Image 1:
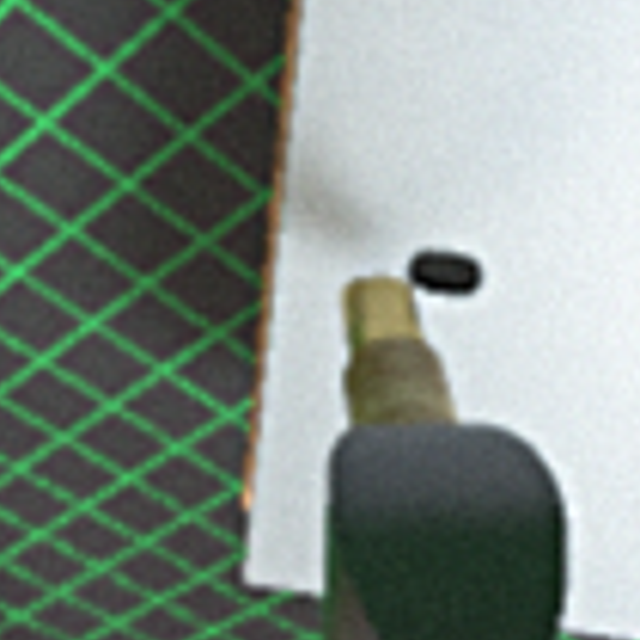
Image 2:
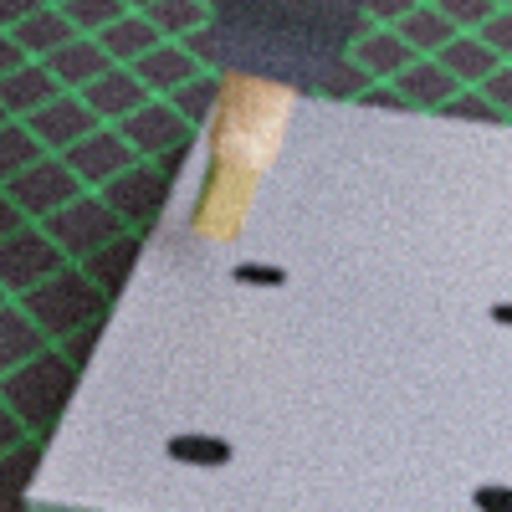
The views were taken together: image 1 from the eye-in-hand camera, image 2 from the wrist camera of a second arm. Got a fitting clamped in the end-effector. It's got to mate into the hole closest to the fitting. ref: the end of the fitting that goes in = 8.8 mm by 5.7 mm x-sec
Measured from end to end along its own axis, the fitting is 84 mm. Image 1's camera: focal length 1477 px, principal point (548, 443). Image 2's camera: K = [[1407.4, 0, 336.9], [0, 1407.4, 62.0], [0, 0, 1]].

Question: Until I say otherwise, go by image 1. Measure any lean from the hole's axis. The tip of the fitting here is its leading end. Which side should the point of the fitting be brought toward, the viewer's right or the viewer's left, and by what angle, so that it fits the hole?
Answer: The viewer's right, 12°
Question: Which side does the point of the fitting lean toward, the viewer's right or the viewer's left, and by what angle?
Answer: The viewer's left, 12°
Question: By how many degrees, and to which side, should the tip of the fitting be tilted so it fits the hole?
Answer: 12° to the right
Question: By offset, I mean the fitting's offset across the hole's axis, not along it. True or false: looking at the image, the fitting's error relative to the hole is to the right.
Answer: False
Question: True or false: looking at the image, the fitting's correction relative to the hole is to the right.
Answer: True
